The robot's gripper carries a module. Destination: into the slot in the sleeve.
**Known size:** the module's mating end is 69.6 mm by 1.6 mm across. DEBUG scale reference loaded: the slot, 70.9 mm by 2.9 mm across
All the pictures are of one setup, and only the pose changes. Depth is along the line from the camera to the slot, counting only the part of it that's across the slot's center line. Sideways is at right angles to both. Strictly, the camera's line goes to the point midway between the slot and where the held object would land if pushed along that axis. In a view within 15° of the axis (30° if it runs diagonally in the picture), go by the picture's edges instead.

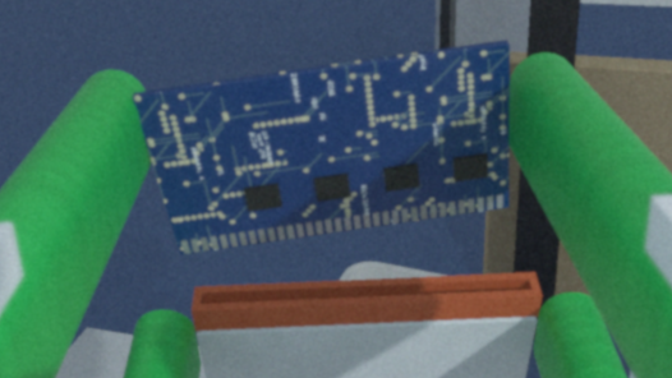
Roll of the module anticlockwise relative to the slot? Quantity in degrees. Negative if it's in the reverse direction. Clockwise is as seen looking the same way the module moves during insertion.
3
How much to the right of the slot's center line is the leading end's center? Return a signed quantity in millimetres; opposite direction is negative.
-4.4
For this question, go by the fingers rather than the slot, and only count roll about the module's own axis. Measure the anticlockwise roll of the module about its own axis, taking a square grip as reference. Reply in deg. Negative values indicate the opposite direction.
3
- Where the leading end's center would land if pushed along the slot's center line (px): (346, 270)

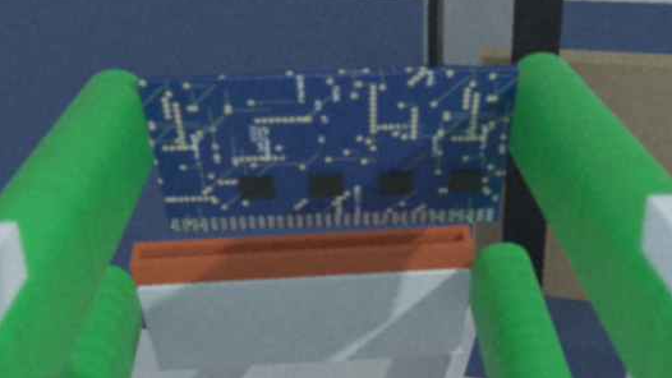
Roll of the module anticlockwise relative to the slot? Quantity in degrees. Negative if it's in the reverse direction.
-1
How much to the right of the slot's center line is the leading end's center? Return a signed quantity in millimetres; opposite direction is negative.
7.1
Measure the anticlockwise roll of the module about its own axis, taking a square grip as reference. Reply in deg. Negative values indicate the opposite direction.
-1
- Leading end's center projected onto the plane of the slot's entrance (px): (335, 246)

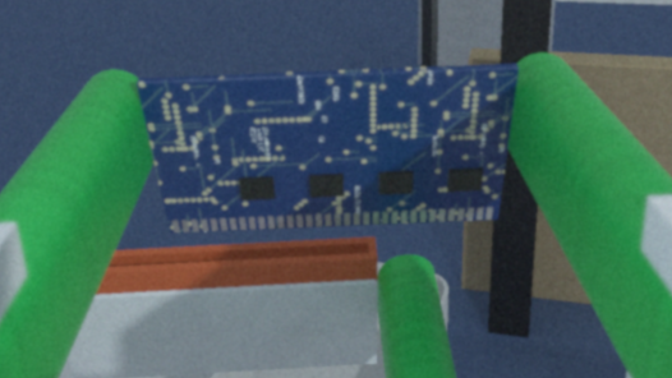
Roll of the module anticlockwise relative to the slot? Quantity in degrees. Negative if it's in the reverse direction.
-1
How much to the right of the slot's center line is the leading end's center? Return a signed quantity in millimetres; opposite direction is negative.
27.7
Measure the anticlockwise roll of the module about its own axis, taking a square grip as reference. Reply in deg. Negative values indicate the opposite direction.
0
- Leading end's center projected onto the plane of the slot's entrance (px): (335, 253)

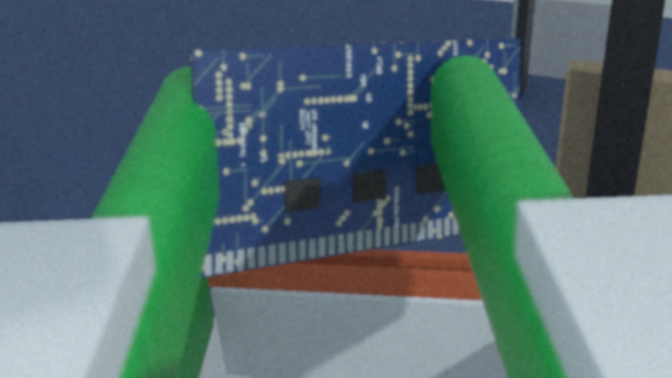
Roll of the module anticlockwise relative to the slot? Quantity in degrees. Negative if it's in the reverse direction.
31
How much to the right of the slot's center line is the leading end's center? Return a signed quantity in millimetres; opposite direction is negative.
-2.7
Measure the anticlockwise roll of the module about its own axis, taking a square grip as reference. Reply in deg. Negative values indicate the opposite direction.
25
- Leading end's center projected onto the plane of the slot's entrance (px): (372, 278)

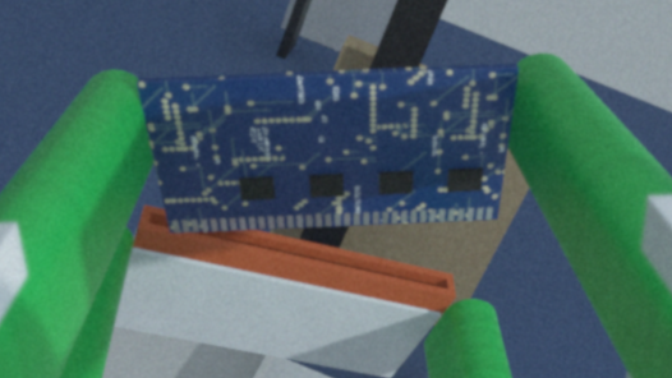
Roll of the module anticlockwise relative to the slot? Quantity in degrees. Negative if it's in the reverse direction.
1
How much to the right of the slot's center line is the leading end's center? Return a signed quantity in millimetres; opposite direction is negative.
2.3
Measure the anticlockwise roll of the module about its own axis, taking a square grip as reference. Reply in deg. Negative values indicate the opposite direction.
0
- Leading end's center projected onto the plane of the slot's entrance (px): (312, 261)

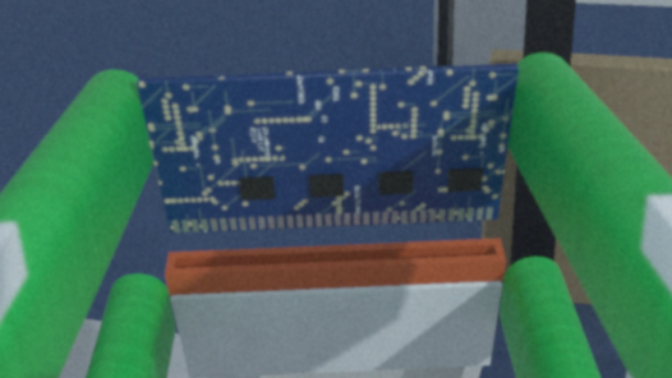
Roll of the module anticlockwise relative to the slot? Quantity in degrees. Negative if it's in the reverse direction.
0
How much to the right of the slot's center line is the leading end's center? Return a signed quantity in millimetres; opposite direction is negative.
0.0
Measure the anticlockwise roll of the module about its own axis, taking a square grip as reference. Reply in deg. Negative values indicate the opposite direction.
0
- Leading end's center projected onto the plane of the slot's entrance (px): (335, 256)

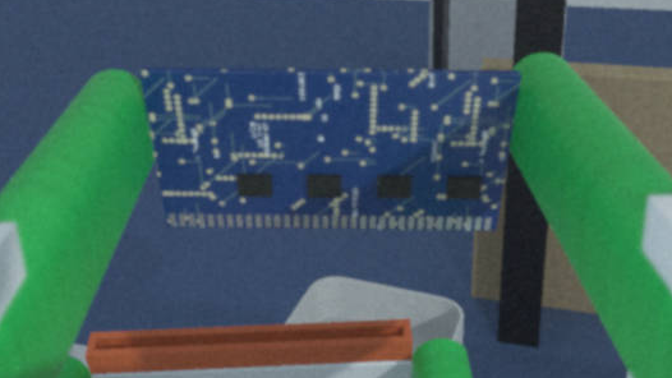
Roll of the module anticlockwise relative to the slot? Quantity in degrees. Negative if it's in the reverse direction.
-3
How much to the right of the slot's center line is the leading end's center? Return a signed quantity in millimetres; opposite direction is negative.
20.1
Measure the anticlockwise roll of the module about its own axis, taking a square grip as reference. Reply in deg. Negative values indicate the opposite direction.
-3
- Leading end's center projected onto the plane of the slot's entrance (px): (334, 315)
